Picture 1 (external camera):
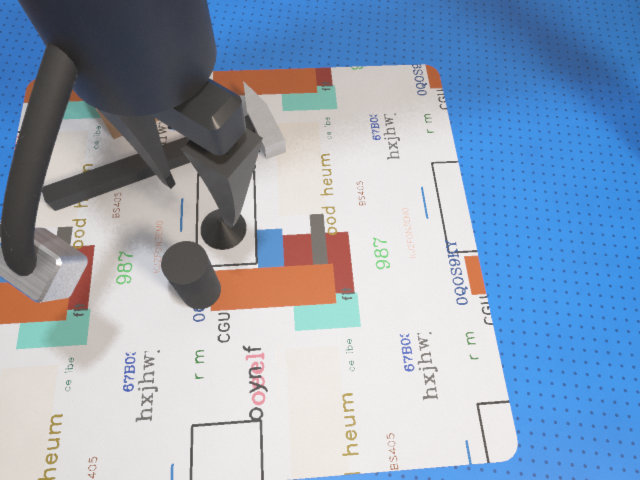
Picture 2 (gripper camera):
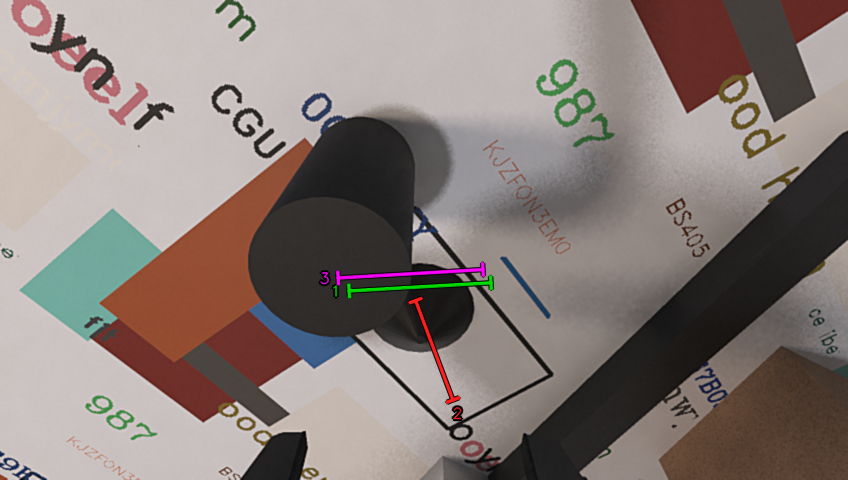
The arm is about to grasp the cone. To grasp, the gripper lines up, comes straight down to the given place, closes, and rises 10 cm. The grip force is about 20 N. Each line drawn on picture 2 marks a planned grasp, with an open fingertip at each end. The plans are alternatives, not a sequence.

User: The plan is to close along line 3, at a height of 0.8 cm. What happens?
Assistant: The fingers miss it, and close on air.

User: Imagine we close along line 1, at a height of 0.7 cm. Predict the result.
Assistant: It slips out as the fingers close.
